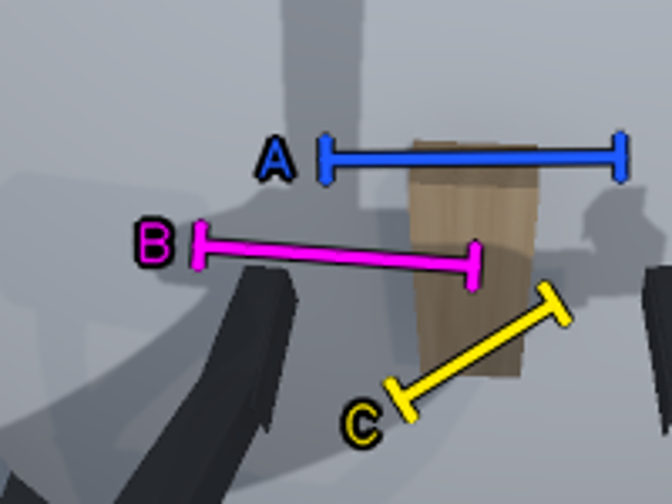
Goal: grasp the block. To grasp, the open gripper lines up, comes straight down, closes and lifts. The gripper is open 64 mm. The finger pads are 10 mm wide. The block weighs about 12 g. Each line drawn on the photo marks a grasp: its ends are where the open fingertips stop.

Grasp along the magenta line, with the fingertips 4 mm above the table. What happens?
A finger hits the block on the way in.
